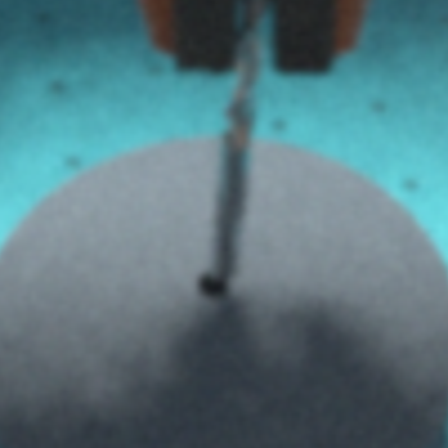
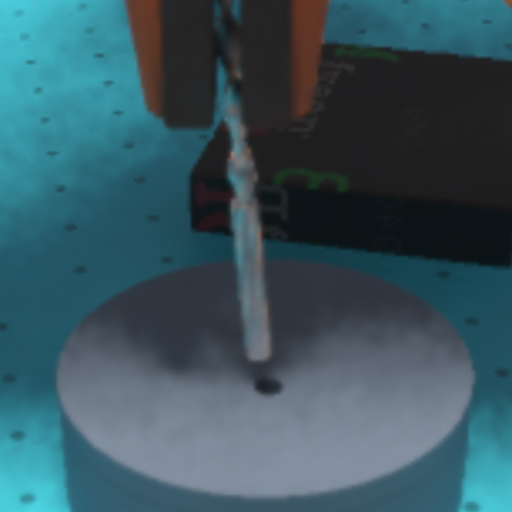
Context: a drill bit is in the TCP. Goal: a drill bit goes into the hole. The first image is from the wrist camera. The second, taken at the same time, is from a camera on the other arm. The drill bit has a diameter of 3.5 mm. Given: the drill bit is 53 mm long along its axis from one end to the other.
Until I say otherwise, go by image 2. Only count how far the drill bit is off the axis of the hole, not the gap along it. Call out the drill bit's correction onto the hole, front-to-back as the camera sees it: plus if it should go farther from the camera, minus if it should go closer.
-1.2 mm
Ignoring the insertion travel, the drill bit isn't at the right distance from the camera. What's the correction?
Bring it closer to the camera.
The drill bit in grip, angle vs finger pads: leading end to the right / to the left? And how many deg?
4° right
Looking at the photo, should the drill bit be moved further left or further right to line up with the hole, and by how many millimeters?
Further right, 1.3 mm
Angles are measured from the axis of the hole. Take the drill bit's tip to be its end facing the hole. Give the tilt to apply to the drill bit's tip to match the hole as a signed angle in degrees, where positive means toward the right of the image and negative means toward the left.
-4°
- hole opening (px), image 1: (212, 284)
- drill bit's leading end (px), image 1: (223, 270)
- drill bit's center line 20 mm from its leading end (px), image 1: (235, 160)
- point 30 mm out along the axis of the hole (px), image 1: (207, 117)
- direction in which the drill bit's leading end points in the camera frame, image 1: [-0.06, 0.64, 0.77]
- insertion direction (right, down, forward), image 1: [0.01, 0.64, 0.77]
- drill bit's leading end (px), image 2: (258, 355)
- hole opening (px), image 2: (268, 387)
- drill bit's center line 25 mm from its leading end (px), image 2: (243, 192)
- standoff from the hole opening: 4.4 mm
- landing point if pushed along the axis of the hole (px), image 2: (258, 382)
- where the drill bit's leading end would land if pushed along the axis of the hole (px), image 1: (224, 292)
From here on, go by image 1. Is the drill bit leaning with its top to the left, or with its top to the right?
Top to the right
